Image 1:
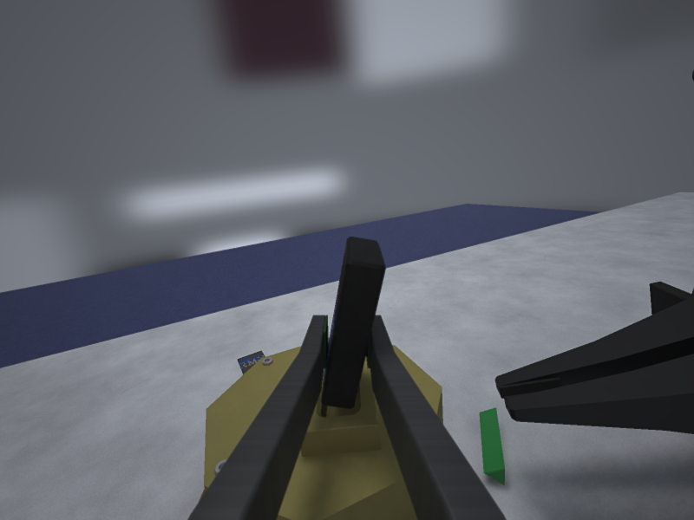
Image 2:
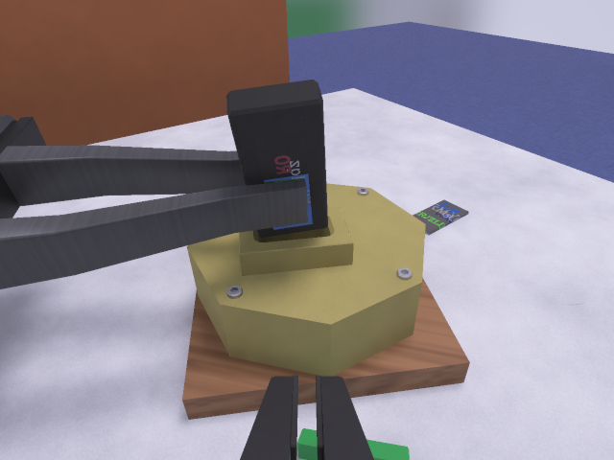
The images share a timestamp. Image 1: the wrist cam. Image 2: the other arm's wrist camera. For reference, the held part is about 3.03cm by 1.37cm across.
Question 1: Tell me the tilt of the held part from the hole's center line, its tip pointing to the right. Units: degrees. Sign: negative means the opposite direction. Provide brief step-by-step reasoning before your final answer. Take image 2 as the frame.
Tip at (292, 222)
50 mm back along its center line: (278, 128)
If it were straight, that would be at (286, 108)
The difference has a component of 8.3 px to the left
At about 2.82 px/mm, that's 8.3 / 2.82 = 2.9 mm
Its upper end leans asin(2.9 / 50) = 3° that way, so its tip points to the right
Answer: 3
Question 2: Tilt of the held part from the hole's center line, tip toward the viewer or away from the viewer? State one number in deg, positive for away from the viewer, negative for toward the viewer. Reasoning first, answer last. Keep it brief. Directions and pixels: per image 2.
If it were straight, the held part would be seen about 57° from end-on
It's seen about 41° from end-on
Its upper end leans 57 - 41 = 16° toward the viewer, so its tip points away from the viewer
Answer: 16
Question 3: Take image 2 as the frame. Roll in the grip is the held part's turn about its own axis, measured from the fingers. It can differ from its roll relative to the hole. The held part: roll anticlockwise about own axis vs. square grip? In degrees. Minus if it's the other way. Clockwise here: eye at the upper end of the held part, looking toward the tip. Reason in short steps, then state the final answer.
Across its tip, its midline runs from (260, 227) to (323, 217)
Square in the fingers, that would run from (260, 227) to (323, 217)
So it's rolled about 0°
Answer: 0
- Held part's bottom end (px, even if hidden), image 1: (338, 382)
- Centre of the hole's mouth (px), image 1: (339, 386)
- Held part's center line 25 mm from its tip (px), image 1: (347, 334)
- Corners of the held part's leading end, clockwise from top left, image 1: (327, 359), (351, 363), (351, 409), (323, 405)
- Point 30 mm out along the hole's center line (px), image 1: (330, 326)
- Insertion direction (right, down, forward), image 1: [0.11, 0.96, 0.27]
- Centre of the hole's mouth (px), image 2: (293, 227)
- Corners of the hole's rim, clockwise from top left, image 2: (256, 221), (325, 215), (331, 233), (257, 240)
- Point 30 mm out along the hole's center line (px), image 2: (289, 165)
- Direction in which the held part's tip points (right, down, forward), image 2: [0.07, 0.63, 0.77]
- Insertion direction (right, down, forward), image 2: [0.02, 0.83, 0.56]
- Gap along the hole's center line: 2.7 mm
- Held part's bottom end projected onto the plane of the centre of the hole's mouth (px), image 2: (292, 227)
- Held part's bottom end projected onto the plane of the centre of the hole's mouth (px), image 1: (339, 387)
